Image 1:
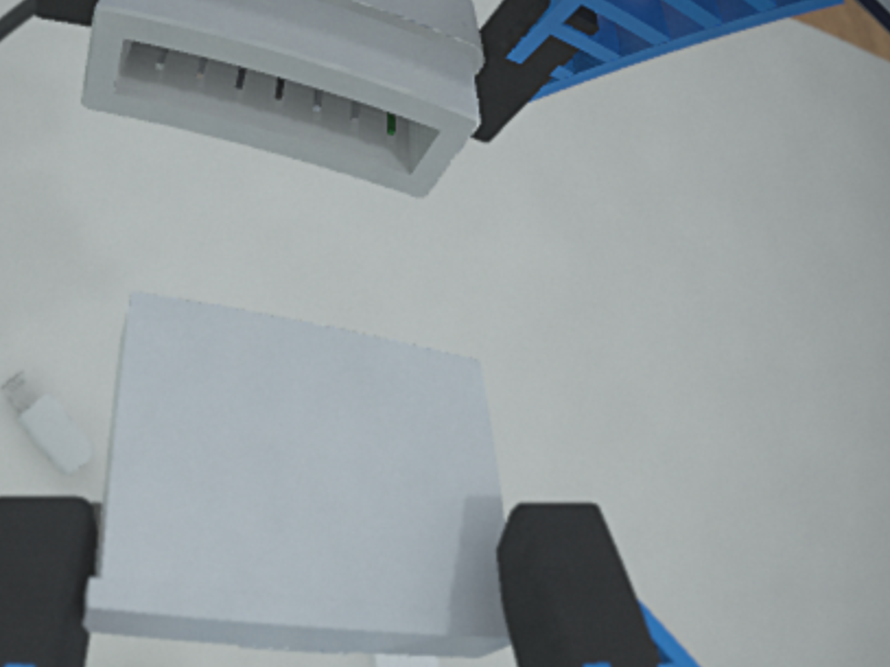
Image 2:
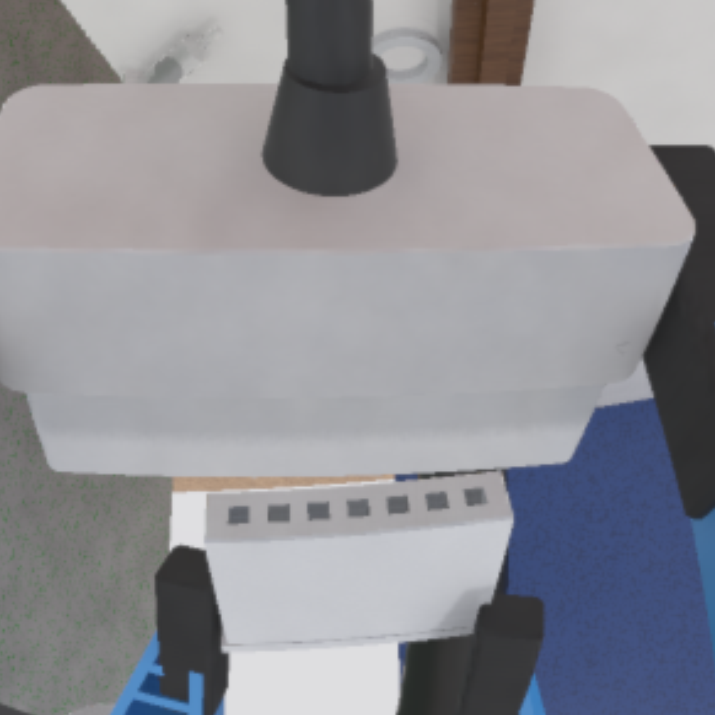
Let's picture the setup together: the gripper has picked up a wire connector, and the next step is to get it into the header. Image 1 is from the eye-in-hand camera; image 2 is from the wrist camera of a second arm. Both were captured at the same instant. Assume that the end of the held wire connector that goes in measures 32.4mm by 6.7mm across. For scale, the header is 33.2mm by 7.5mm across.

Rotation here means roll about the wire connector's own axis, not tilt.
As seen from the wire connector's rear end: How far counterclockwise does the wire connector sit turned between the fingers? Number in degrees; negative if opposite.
-16
